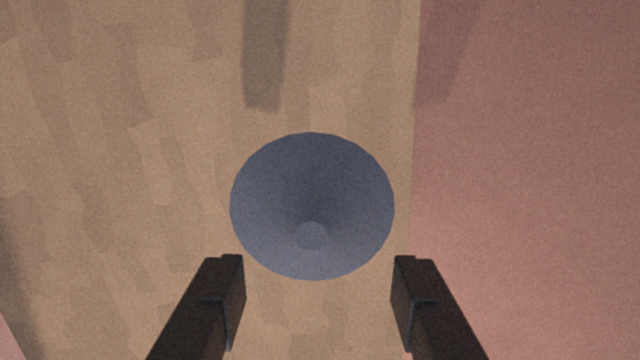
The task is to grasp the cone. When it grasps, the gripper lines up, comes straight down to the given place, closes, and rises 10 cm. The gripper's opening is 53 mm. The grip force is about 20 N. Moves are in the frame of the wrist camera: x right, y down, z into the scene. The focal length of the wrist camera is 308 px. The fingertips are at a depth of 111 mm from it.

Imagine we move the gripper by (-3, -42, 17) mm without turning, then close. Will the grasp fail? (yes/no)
yes

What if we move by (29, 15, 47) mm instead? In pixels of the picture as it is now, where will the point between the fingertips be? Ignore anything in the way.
(375, 277)

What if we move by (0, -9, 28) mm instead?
(318, 238)

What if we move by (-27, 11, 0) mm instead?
(242, 307)
